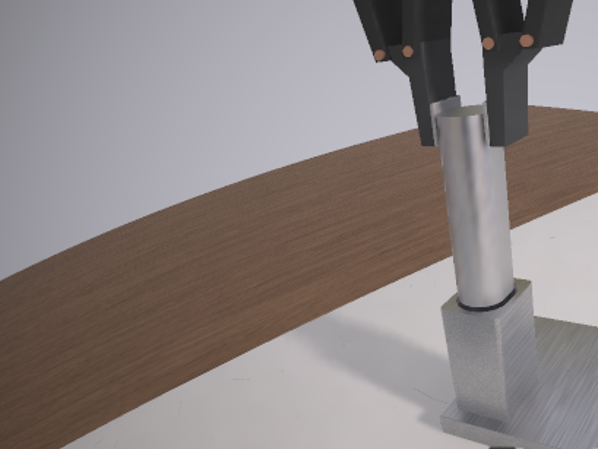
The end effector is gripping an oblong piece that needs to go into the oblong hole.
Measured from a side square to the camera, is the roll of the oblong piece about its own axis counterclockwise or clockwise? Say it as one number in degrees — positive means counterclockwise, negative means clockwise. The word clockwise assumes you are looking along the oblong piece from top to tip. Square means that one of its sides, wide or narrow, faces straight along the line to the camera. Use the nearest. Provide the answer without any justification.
-30.8
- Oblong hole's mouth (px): (487, 294)
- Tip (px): (486, 291)
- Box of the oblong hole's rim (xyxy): [458, 279, 515, 310]
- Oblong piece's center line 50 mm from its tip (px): (476, 187)
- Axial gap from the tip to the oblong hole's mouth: 1 mm
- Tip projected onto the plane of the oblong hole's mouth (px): (487, 294)
